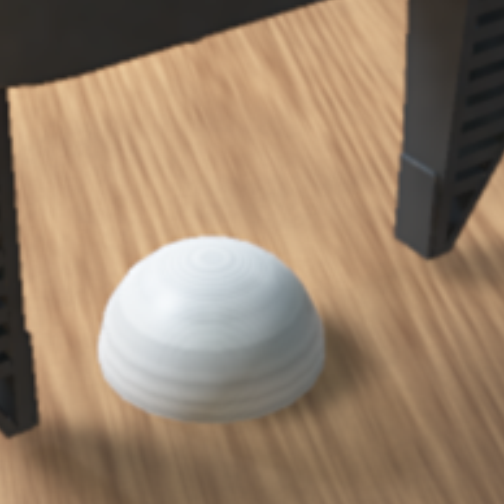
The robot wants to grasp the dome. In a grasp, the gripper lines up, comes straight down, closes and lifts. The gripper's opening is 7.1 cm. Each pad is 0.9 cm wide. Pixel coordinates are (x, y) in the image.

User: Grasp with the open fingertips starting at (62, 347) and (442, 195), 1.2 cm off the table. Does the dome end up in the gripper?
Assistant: No
